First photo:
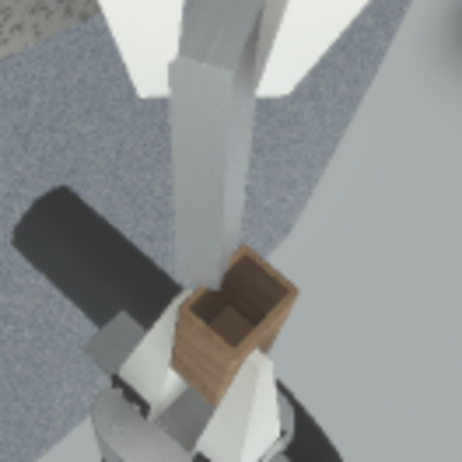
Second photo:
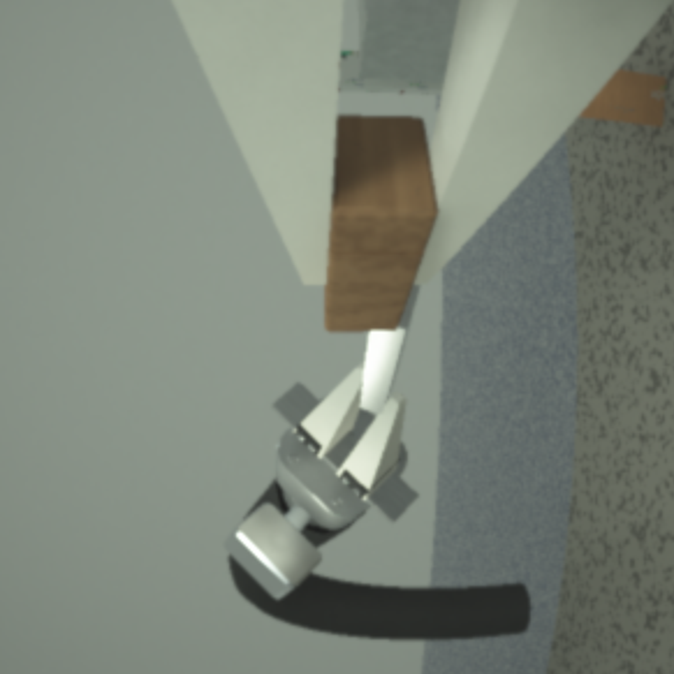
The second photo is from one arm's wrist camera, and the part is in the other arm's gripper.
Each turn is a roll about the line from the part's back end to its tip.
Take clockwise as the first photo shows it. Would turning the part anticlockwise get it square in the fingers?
Yes
